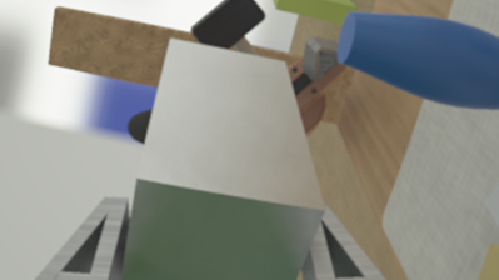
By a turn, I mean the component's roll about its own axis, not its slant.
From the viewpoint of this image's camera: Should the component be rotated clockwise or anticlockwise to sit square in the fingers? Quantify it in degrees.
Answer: 11° anticlockwise
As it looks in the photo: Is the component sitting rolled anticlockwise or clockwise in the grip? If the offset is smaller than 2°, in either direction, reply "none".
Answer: clockwise
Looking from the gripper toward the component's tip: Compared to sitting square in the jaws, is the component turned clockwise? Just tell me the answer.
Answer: yes
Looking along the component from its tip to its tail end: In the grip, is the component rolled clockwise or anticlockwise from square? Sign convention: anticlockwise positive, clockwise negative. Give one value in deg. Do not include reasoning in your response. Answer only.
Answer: 11
